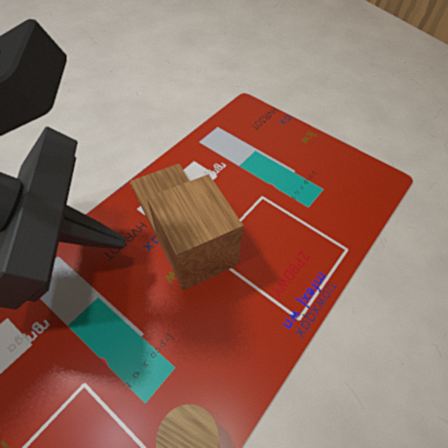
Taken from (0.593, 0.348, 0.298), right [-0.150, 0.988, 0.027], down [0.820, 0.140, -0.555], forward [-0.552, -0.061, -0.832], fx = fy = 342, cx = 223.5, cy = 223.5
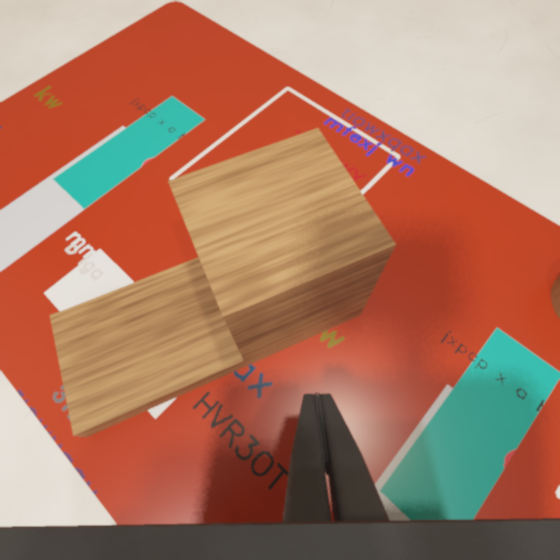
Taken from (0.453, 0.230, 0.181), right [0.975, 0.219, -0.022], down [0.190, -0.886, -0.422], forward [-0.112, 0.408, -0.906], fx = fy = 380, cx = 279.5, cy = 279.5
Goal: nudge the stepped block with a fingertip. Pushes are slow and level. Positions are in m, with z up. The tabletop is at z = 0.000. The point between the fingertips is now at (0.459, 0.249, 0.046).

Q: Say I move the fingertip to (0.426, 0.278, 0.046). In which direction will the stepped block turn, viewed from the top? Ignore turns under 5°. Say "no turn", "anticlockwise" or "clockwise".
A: clockwise
